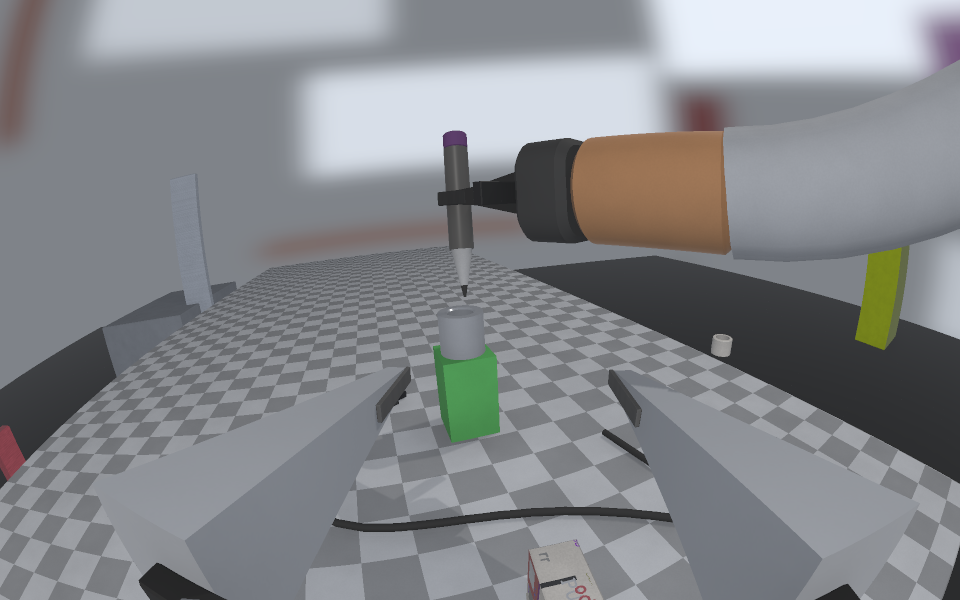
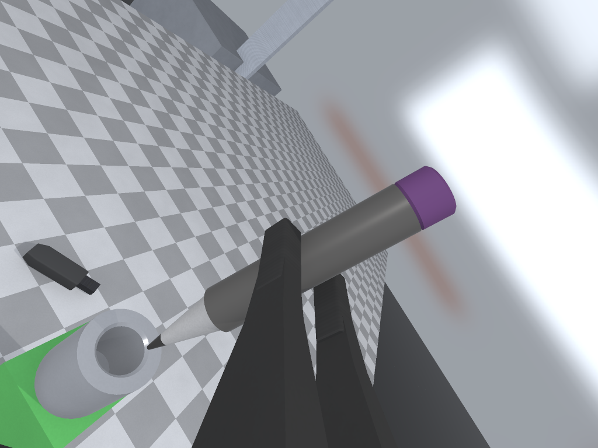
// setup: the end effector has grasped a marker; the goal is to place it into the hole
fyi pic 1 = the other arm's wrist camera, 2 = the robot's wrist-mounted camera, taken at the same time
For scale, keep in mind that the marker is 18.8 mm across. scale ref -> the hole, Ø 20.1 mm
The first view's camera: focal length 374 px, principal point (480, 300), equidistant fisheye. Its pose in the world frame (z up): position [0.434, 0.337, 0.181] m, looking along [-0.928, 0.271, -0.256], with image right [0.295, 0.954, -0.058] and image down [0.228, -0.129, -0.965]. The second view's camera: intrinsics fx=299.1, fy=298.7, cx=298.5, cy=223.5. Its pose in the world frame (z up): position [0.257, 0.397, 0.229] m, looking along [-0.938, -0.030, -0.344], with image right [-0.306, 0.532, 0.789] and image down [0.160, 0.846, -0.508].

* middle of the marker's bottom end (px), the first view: (465, 297)
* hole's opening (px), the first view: (460, 311)
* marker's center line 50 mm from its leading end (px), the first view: (460, 231)
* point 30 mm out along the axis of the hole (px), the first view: (457, 272)
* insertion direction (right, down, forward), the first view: [0.06, 0.97, 0.26]
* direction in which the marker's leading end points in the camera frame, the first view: [0.07, 1.00, 0.07]
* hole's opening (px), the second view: (123, 348)
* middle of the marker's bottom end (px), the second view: (148, 347)
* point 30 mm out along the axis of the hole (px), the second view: (169, 320)
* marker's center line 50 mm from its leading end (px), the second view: (249, 292)
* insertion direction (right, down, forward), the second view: [-0.79, 0.51, 0.34]
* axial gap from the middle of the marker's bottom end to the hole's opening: 10 mm
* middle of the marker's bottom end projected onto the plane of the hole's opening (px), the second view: (133, 356)
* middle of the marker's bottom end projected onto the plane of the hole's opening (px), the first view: (465, 309)
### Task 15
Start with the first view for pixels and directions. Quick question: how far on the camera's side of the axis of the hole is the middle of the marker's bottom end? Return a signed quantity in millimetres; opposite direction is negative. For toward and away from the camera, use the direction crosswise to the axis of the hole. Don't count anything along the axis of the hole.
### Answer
-3
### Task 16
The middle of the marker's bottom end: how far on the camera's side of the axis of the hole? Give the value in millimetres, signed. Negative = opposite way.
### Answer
-3
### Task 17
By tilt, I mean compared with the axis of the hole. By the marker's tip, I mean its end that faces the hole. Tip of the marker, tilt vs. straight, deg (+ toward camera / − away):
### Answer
11°
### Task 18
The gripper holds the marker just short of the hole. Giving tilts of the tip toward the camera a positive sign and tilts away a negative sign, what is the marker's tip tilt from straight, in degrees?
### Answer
+11°
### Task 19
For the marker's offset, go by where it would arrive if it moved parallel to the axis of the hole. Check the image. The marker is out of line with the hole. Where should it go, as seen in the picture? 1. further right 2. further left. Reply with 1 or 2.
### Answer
2
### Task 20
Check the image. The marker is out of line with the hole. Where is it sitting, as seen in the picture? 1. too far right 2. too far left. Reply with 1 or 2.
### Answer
1
